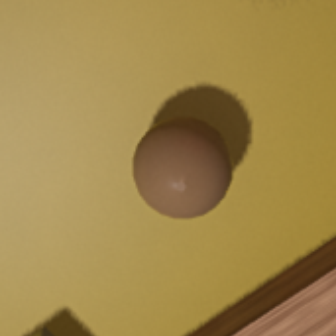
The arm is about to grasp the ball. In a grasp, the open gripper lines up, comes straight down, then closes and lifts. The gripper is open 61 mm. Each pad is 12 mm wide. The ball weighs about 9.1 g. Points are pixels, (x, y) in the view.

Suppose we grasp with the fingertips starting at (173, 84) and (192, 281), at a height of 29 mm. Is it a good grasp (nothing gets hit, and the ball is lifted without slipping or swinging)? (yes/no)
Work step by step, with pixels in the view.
Way in: clear.
The fingers overlap it by 2 mm from their tips.
They meet a corner or a slope.
That's too steep for friction to hold.
Answer: no
